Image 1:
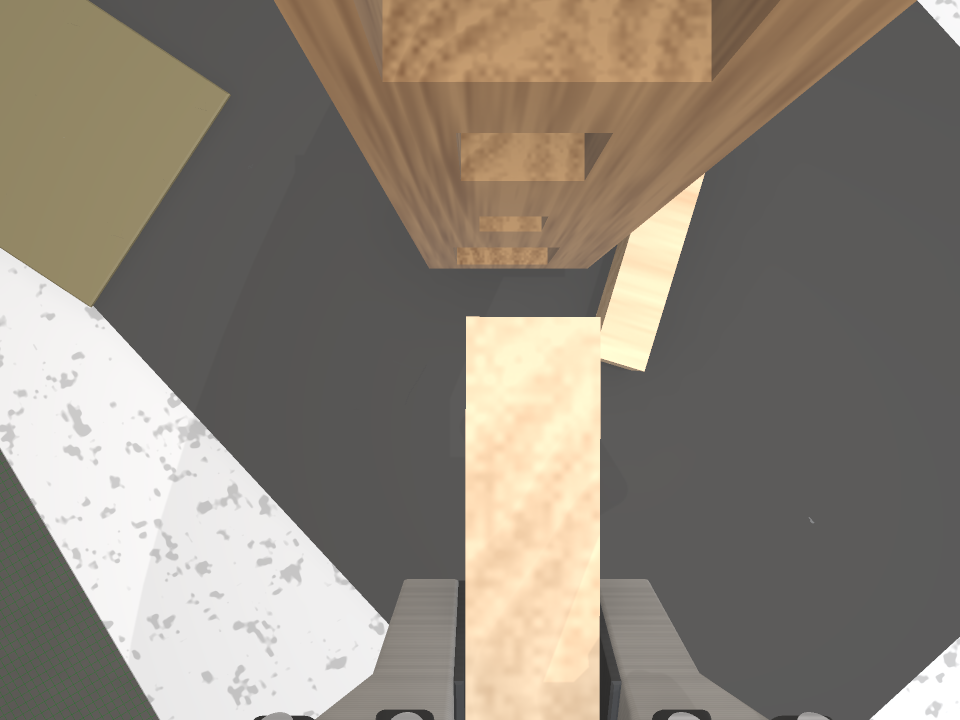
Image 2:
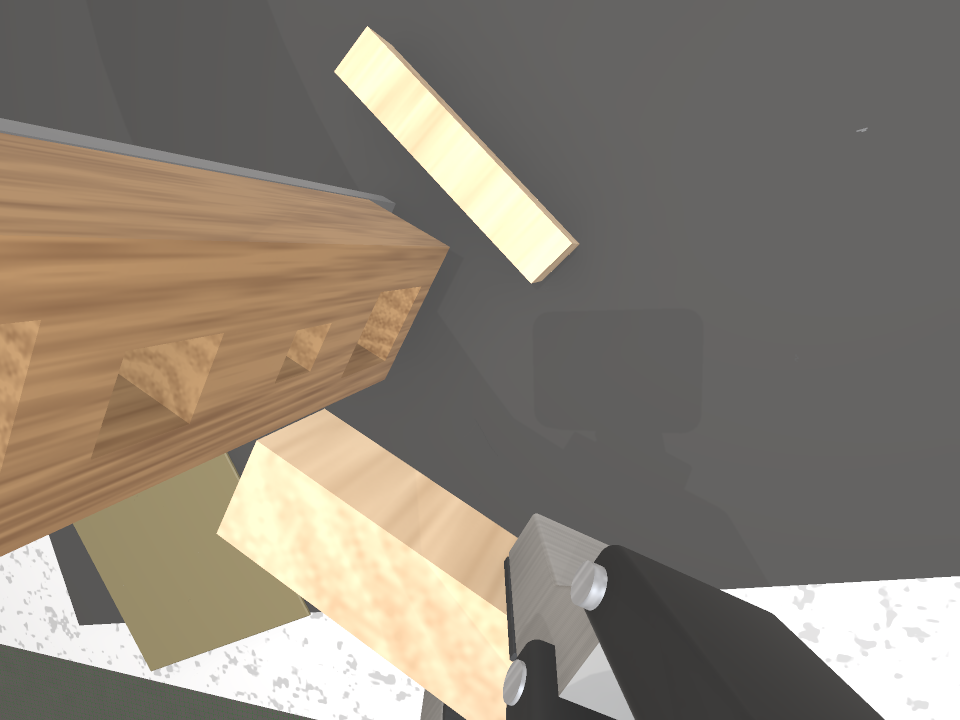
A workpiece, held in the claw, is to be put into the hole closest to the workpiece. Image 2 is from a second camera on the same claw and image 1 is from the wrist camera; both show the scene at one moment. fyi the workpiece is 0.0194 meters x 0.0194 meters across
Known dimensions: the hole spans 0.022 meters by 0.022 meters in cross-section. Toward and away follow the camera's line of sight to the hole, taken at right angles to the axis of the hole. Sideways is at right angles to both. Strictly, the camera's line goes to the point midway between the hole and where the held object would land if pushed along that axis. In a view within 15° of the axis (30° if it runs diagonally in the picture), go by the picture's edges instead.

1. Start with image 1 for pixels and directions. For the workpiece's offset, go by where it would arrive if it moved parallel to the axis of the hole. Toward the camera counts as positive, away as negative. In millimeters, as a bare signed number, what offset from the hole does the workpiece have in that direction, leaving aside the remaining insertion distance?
-0.8

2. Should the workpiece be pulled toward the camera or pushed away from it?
pulled
